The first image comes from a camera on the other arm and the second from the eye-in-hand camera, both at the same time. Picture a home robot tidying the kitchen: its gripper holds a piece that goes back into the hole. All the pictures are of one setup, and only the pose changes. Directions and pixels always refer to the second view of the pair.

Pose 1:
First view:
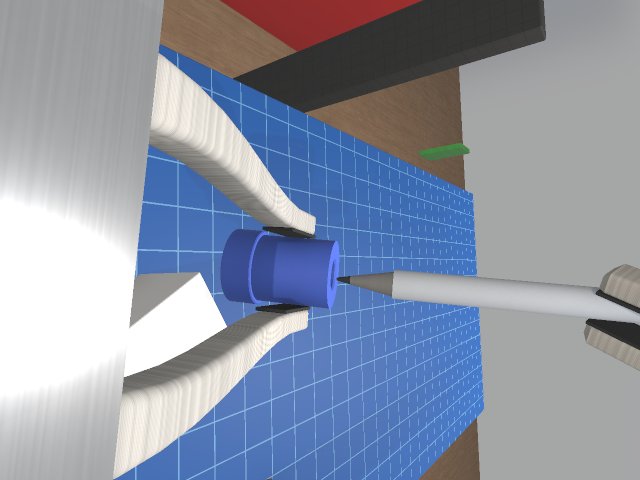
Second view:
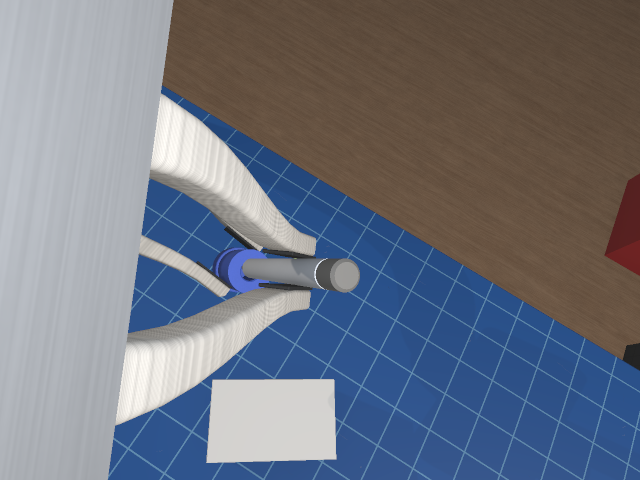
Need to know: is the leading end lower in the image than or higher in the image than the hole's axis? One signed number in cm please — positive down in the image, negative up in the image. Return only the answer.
-0.17
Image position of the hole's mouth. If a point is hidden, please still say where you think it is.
(250, 271)
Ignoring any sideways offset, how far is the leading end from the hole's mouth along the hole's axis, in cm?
0.21 cm

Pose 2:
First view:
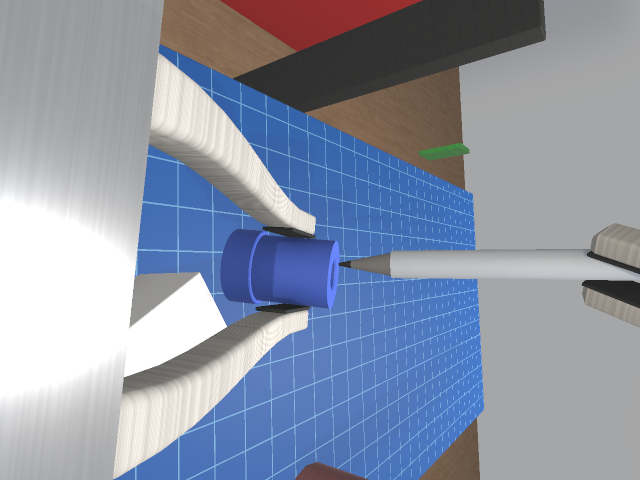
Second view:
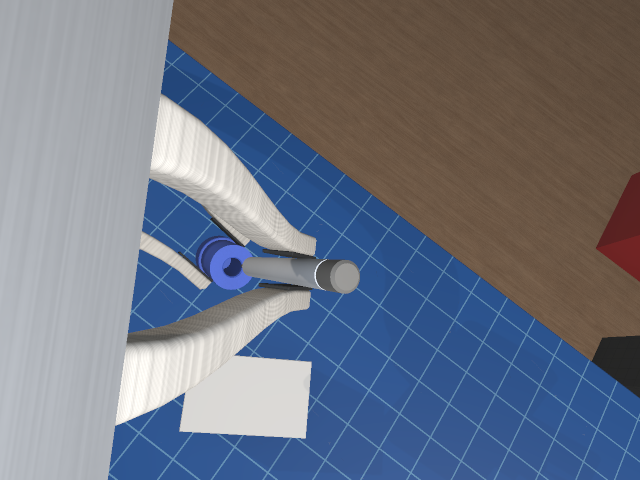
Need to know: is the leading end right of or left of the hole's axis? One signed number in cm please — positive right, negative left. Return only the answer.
0.49
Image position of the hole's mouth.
(232, 267)
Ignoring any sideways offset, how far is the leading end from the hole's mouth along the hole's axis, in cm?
0.11 cm
